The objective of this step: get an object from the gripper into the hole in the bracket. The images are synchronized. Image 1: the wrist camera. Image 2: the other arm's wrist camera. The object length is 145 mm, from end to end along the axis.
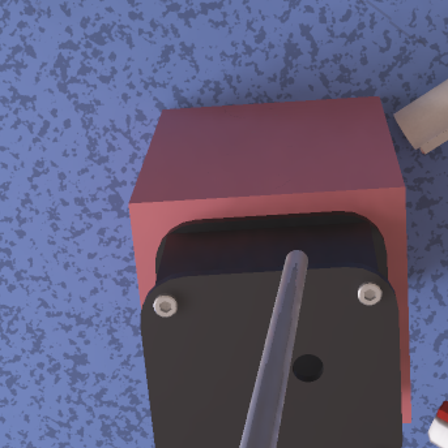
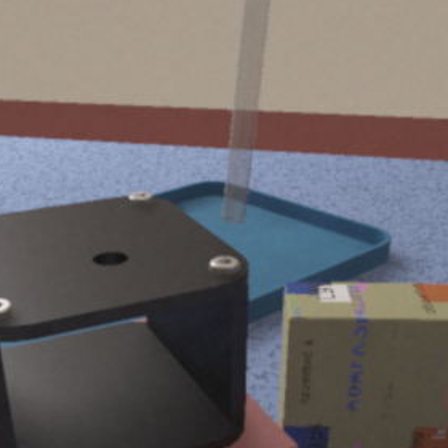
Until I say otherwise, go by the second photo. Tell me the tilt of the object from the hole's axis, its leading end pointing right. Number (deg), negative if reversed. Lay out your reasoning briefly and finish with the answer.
Leading end at (233, 220)
30 mm back along its center line: (252, 42)
If it were straight, that would be at (235, 43)
The difference has a component of 18.8 px right
At about 6.1 px/mm, that's 18.8 / 6.1 = 3.1 mm
Its back end leans asin(3.1 / 30) = 6° that way, so its leading end points left
So: -6

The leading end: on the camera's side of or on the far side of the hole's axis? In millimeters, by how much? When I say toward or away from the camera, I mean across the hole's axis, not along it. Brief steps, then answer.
The second photo: leading end at (233, 220), hole at (110, 258)
The first photo: leading end at (296, 260), hole at (308, 368)
Let g be the gap along the axis, d the offset away from the second photo's camera, and s the offset to the right in the second photo
s ≈ 21.9 mm
In the second photo it looks 5.5 mm out along the axis: 0.93 g + 0.38 d - 0.04 s = 5.5
In the first photo it looks -1.3 mm across the axis (right is positive): -0.93 d + 0.36 s = -1.3
Solving: g = 2.8 mm, d = 9.9 mm
So: 9.9 mm to the far side

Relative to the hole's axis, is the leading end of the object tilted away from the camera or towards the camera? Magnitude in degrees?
6° towards
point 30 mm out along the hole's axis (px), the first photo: (310, 444)
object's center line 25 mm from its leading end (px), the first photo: (289, 297)
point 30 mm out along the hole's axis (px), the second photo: (96, 73)
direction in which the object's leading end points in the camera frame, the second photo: [-0.09, 0.91, 0.40]
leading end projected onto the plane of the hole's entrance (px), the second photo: (233, 234)
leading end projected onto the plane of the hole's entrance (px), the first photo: (296, 255)

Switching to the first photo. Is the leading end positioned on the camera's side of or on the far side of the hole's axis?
camera's side

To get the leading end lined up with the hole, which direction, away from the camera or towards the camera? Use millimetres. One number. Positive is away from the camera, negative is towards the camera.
+23.9
